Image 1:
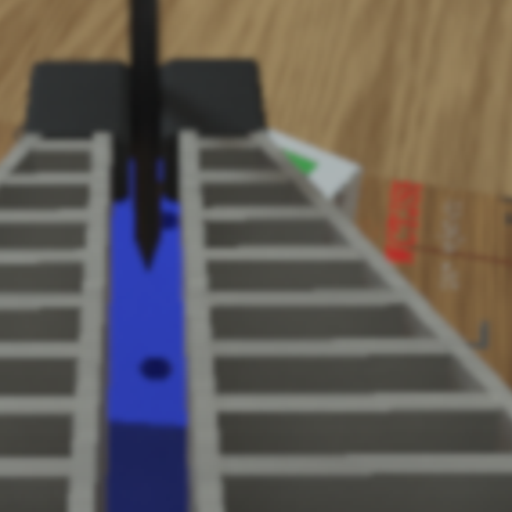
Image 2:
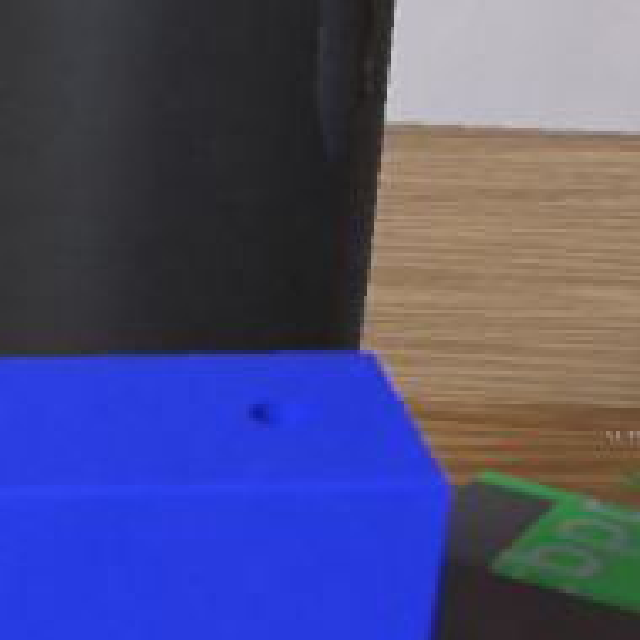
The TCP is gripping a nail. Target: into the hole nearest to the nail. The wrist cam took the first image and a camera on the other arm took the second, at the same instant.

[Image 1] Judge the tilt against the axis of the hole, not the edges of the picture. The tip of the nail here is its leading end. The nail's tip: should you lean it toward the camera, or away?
away

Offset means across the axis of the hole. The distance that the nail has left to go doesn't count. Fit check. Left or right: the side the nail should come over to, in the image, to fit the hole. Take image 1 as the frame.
Right

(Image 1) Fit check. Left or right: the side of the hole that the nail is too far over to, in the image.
Left

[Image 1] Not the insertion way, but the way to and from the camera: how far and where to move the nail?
1.8 mm farther from the camera

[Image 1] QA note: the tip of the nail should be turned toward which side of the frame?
Left
